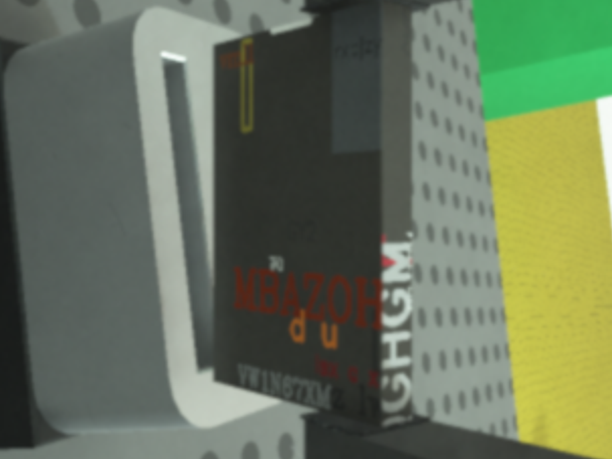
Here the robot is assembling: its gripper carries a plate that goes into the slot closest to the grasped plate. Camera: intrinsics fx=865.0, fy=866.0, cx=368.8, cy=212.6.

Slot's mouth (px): (191, 211)
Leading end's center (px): (227, 213)
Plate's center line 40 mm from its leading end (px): (357, 213)
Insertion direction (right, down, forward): [-0.89, 0.14, 0.43]
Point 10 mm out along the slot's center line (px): (229, 204)
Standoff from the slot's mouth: 14 mm
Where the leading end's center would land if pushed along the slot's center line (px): (174, 222)
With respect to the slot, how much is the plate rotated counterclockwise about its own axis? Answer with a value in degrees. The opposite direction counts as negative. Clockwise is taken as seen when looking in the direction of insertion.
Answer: -1
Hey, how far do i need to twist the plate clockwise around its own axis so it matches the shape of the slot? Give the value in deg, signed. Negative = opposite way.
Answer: -1
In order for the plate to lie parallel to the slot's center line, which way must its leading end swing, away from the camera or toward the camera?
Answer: Toward
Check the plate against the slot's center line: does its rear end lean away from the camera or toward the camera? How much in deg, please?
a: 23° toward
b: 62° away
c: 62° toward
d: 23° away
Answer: a
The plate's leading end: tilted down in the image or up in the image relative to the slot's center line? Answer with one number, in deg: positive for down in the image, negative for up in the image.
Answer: -5
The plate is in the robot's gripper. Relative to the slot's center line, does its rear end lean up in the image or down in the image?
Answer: Down
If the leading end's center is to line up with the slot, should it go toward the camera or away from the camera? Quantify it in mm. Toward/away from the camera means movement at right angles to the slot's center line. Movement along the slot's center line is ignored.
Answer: Away, 7 mm
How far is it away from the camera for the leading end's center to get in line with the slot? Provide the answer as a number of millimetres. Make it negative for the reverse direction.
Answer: 7
